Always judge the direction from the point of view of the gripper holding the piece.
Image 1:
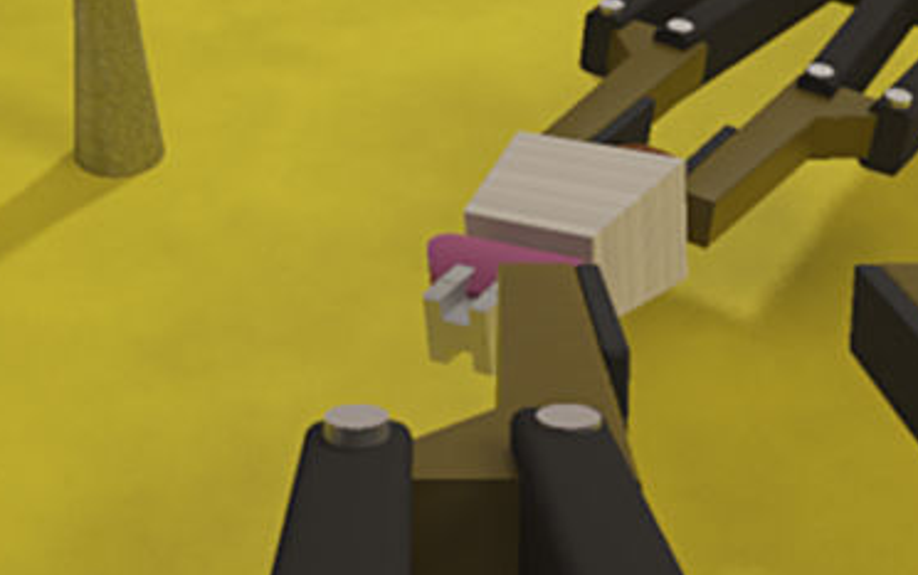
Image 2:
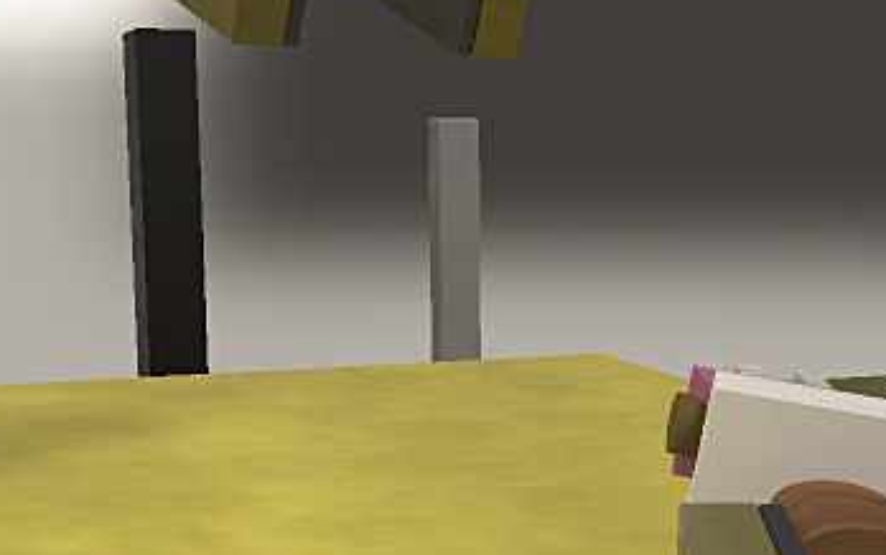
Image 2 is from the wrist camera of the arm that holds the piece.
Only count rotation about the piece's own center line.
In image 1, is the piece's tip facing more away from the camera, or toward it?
Toward
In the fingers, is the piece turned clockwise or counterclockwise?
Clockwise
